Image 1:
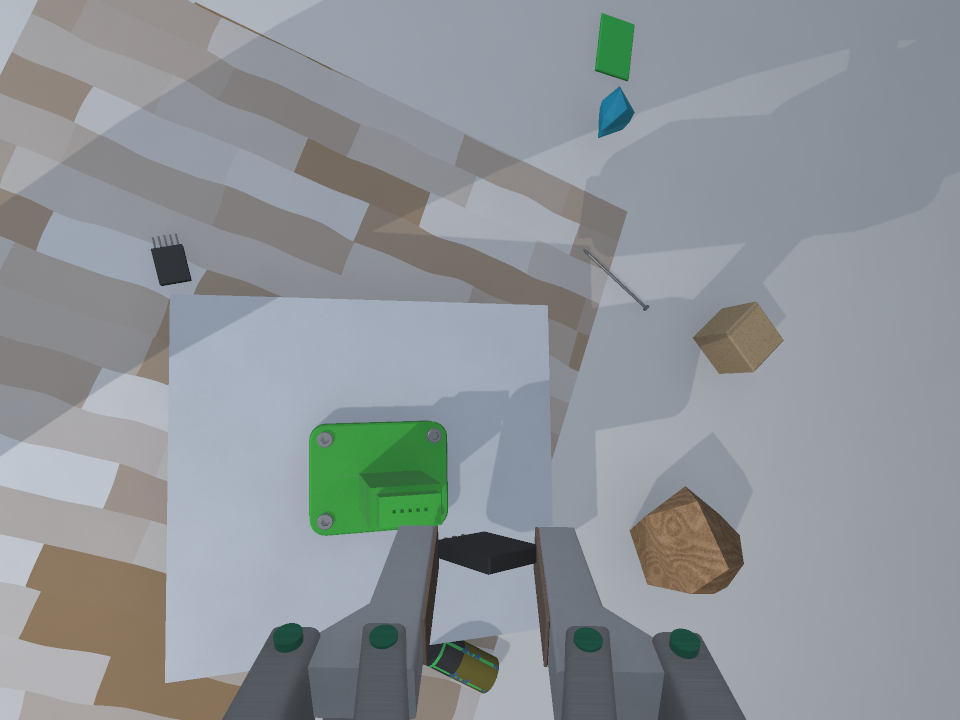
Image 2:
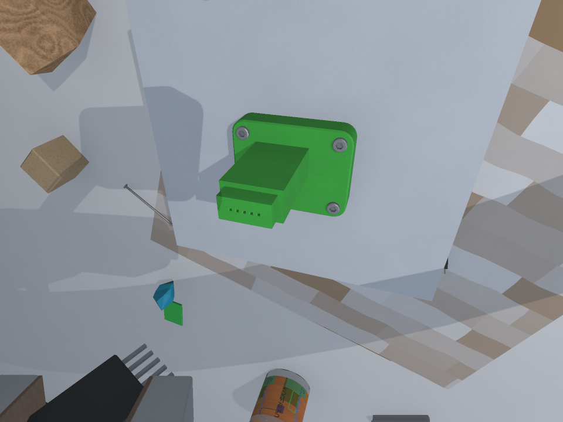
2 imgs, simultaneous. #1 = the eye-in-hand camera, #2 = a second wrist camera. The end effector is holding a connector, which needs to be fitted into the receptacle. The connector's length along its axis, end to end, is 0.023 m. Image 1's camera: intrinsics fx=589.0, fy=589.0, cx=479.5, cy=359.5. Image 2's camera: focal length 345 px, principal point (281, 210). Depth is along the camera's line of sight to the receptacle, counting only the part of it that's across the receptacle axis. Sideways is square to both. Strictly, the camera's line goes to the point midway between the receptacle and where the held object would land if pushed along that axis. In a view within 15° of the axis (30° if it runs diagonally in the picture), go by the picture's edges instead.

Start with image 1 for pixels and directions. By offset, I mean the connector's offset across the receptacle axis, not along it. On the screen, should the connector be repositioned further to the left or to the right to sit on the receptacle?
It should be repositioned further to the right.
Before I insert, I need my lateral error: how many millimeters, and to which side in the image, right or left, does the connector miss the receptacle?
2.0 mm, left
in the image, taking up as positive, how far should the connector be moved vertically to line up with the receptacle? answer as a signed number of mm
-3.5 mm
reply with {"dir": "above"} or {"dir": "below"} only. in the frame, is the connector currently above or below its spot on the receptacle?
{"dir": "above"}
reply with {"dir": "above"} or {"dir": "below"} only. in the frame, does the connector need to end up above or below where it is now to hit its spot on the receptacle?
{"dir": "below"}
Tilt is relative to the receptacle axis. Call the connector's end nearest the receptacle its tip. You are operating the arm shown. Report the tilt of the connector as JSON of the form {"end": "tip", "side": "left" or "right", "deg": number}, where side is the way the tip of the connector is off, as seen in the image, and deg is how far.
{"end": "tip", "side": "left", "deg": 23}
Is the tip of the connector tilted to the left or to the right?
The tip is tilted to the left.
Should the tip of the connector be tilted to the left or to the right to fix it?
The tip should be tilted to the right.
